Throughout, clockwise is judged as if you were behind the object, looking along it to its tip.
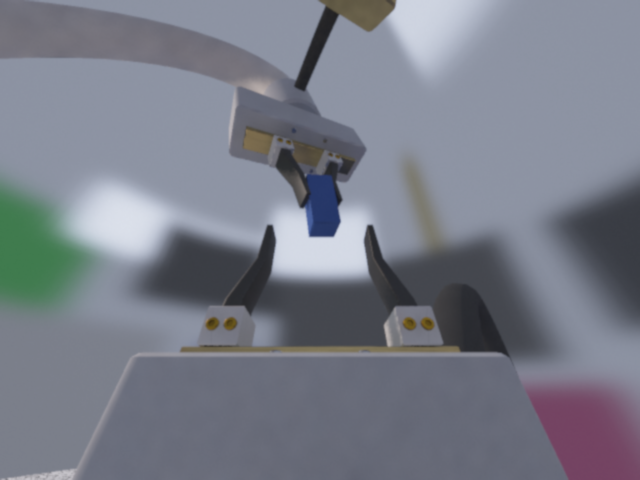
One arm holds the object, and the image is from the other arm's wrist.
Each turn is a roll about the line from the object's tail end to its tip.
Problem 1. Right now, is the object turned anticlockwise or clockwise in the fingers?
clockwise
